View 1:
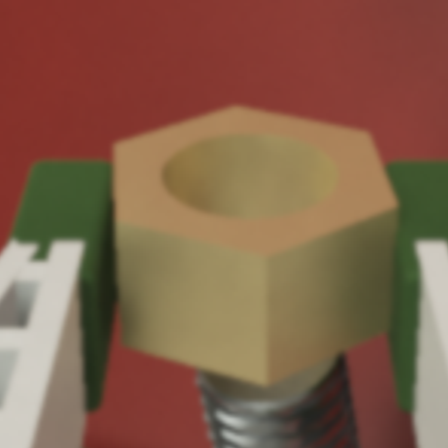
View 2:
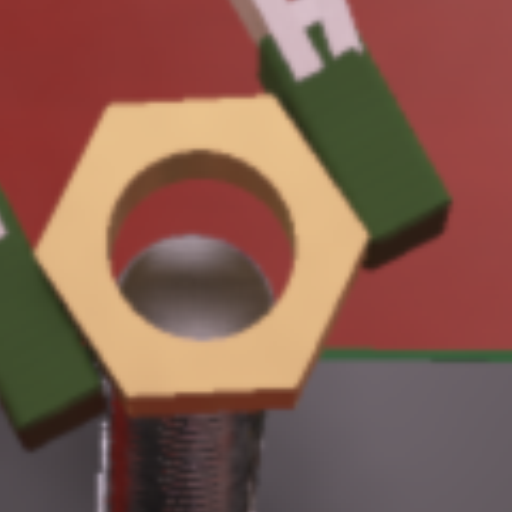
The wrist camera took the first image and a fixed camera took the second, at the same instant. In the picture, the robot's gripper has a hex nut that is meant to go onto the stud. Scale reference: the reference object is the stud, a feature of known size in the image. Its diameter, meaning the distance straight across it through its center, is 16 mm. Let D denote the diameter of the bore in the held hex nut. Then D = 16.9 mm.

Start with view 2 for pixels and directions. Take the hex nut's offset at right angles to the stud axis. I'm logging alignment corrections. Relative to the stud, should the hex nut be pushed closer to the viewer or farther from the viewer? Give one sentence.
It should be pushed closer to the viewer.

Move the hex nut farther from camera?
No

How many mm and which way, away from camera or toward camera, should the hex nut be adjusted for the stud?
0.8 mm toward the camera.

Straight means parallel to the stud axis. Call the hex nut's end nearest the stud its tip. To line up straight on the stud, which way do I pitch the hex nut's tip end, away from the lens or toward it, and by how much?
Toward the lens, 13°

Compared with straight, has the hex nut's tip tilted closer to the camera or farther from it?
Farther from the camera.

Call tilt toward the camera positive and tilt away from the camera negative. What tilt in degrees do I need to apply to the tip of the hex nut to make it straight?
+13°
